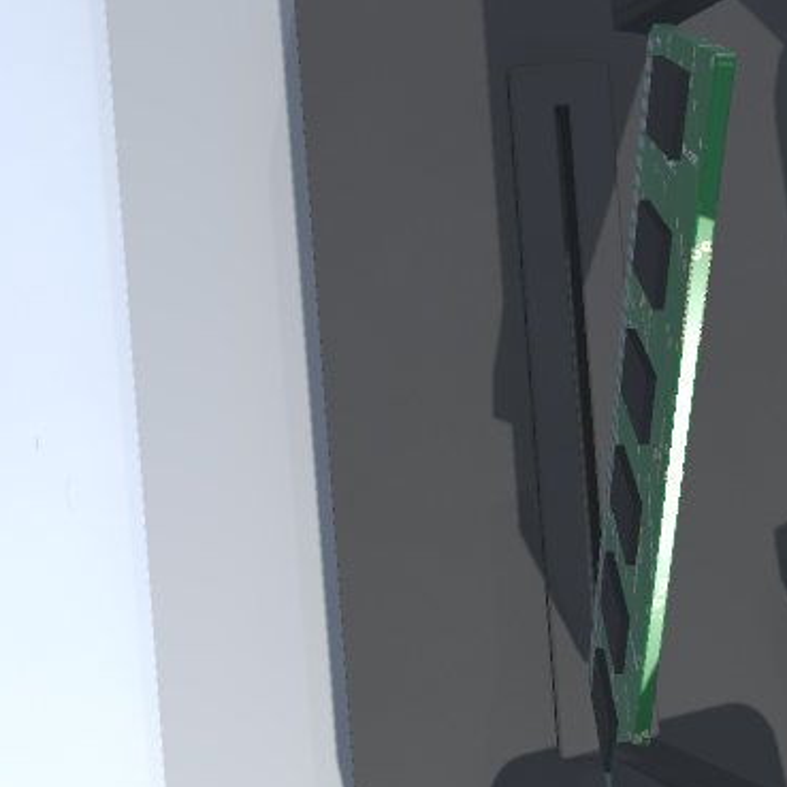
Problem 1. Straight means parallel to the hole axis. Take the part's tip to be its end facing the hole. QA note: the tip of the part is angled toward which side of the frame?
Right

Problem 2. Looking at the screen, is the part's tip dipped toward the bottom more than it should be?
No

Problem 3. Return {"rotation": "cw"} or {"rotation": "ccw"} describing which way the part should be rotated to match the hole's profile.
{"rotation": "ccw"}

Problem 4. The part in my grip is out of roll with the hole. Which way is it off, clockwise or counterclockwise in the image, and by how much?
Clockwise, by 4°.

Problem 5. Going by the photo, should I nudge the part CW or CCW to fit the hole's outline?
Nudge it 4° CCW.

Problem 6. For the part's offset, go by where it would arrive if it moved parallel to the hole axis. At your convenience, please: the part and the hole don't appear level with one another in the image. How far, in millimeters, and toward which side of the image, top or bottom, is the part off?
Toward the top, 2.0 mm

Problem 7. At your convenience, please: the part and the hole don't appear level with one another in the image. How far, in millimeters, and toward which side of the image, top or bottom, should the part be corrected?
Toward the bottom, 2.0 mm
